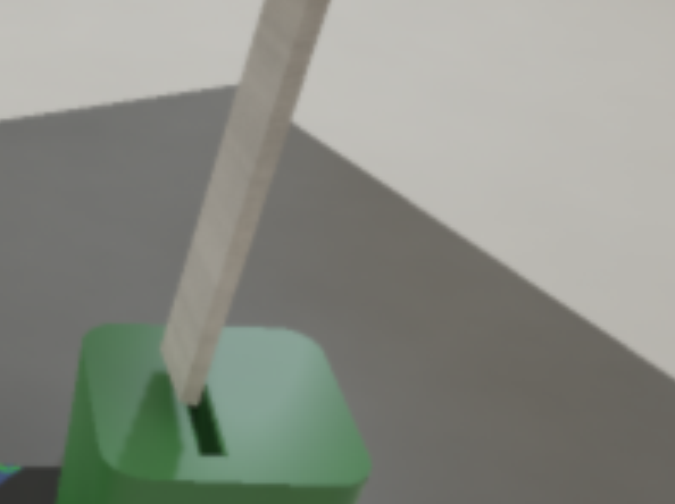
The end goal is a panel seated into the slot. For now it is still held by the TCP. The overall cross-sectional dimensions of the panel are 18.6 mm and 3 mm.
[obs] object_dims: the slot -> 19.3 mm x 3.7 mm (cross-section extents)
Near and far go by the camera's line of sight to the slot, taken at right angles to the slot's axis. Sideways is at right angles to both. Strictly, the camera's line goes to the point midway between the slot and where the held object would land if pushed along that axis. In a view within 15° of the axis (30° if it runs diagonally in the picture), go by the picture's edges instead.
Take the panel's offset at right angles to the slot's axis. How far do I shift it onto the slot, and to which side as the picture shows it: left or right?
5.7 mm to the right
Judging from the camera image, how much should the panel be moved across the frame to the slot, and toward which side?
5.7 mm toward the right
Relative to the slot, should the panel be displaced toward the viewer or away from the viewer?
Toward the viewer
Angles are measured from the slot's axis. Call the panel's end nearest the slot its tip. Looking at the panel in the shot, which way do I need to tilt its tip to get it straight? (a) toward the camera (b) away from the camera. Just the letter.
b
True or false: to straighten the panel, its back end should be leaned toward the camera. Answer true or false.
true
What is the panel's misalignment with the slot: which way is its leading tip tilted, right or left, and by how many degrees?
Left, 4 degrees
